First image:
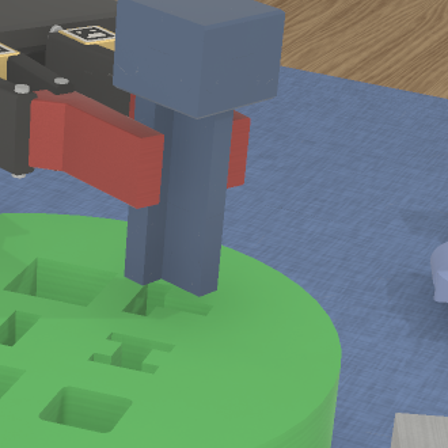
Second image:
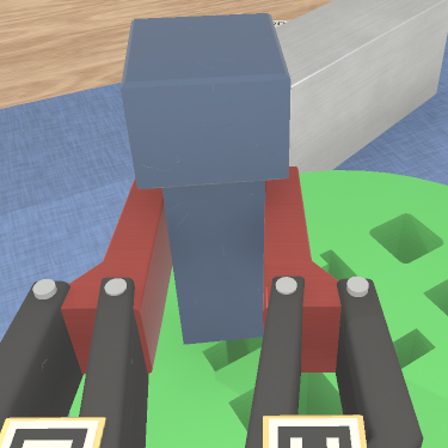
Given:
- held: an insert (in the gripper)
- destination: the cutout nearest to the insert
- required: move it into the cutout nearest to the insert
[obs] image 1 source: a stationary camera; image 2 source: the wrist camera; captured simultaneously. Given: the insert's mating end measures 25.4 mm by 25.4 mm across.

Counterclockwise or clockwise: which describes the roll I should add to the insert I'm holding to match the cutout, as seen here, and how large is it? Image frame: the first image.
Counterclockwise, 25.8°.
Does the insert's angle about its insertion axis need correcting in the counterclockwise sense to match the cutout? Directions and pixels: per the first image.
Yes.
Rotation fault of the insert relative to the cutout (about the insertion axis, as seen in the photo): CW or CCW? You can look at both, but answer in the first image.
CW
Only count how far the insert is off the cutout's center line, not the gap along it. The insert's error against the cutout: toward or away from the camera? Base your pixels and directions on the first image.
Away
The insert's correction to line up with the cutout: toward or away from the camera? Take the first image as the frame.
Toward
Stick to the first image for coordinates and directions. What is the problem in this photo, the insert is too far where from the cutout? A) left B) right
B
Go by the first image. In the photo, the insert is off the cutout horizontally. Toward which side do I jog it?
The left side
